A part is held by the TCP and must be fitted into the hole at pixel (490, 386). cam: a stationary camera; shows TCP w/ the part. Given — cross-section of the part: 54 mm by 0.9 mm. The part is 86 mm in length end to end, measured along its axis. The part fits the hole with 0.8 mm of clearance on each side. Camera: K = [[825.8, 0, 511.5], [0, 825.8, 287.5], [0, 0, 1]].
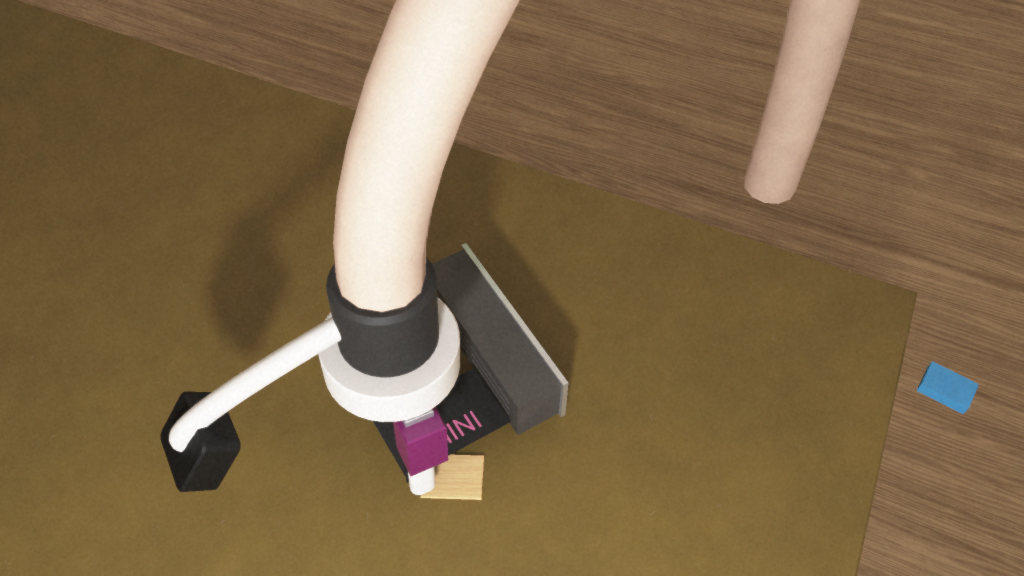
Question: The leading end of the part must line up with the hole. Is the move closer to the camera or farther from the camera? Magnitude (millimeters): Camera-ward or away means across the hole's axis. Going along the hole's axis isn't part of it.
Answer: Can't tell exactly from this view: somewhere between 0.0 mm and 14.0 mm farther. I'd look again from closer, or from another side.
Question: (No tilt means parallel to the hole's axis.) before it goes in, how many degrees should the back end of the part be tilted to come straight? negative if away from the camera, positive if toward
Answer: -2°
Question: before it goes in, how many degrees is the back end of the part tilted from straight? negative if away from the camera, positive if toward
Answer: +2°
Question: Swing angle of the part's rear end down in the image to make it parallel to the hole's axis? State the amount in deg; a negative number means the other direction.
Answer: 0
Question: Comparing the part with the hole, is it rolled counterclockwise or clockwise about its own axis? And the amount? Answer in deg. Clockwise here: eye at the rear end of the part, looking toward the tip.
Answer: counterclockwise, 1°
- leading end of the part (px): [491, 394]
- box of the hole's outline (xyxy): [472, 358, 508, 415]
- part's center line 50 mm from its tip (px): [433, 425]
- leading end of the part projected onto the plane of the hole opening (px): [494, 393]
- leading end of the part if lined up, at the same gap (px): [487, 387]
